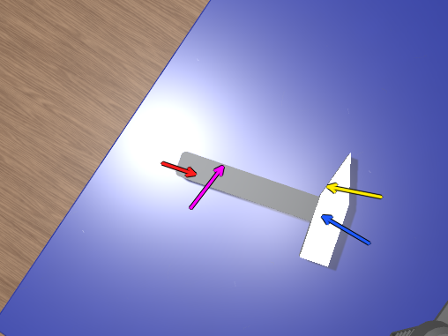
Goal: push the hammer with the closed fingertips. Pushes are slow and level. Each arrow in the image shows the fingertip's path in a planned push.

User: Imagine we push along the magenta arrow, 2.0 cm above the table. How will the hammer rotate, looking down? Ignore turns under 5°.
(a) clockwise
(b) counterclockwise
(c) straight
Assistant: a
